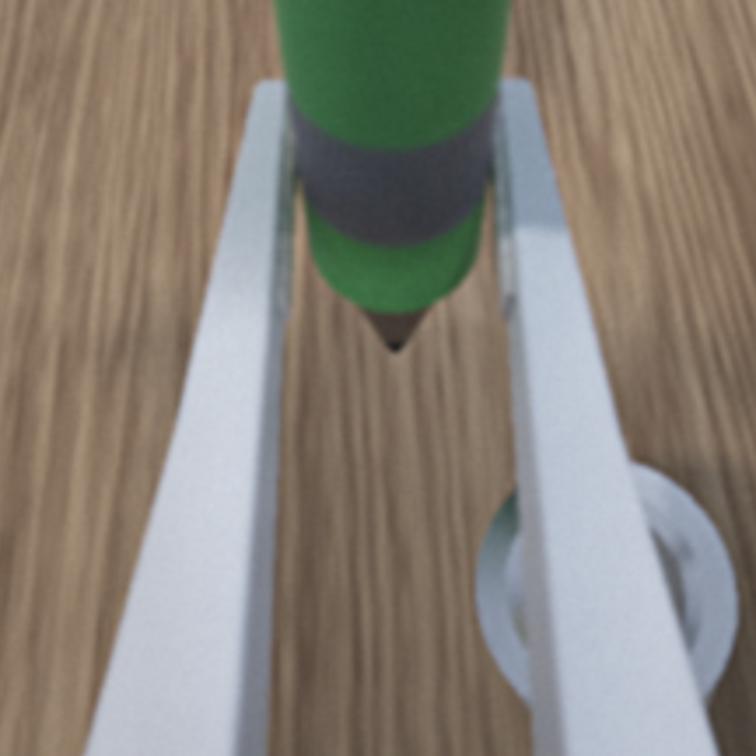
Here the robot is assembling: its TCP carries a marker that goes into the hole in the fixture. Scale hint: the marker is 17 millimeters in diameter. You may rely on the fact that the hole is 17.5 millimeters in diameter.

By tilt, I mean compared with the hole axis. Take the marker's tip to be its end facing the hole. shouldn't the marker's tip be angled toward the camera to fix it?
yes

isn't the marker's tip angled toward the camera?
no

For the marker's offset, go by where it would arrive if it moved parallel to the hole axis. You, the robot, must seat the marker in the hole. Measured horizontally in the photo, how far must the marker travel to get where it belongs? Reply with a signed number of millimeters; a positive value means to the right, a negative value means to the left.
+13 mm

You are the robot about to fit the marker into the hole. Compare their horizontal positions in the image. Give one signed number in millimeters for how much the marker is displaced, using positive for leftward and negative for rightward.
+13 mm

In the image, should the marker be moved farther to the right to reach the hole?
Yes

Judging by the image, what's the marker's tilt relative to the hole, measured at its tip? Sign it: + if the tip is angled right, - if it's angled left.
-9°

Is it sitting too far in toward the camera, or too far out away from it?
Too far out away from it

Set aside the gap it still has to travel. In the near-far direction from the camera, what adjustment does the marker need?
Move it nearer the camera.

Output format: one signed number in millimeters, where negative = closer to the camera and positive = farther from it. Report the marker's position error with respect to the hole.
30
